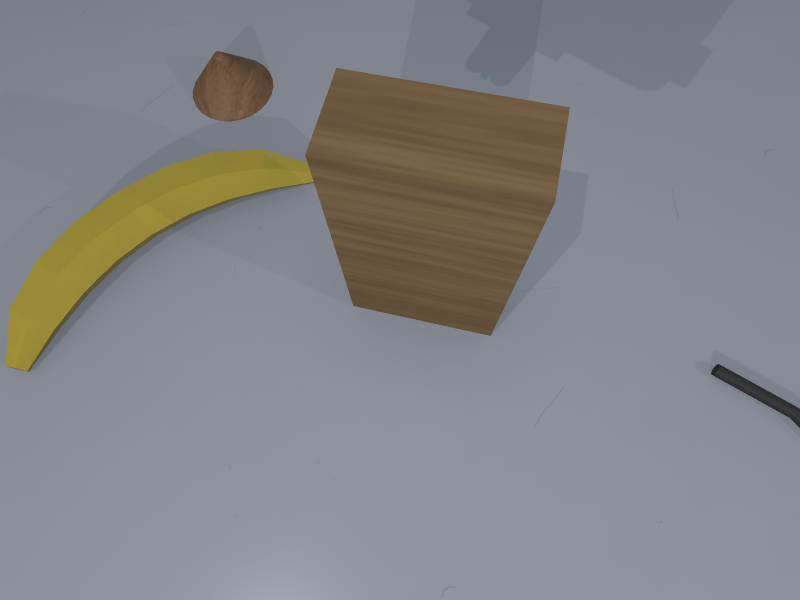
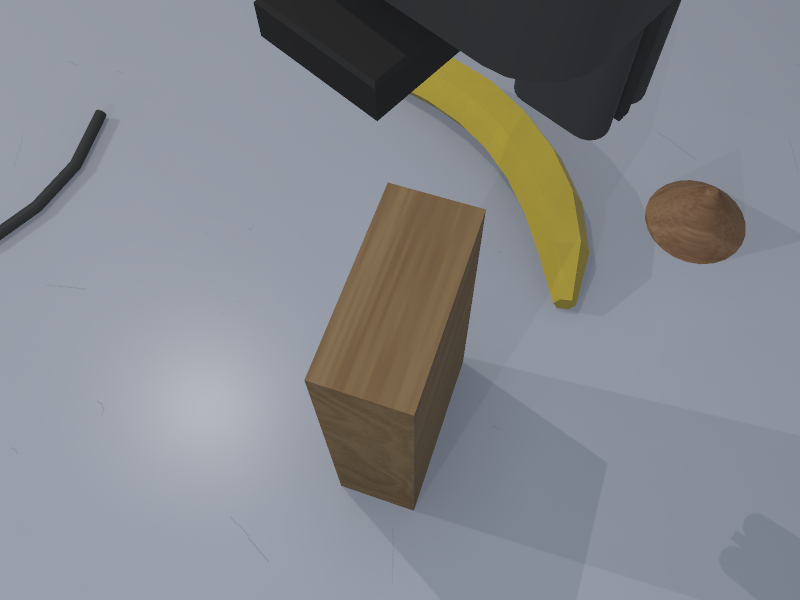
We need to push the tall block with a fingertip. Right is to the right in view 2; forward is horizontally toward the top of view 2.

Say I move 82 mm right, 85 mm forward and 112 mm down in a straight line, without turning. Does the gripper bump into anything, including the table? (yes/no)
no
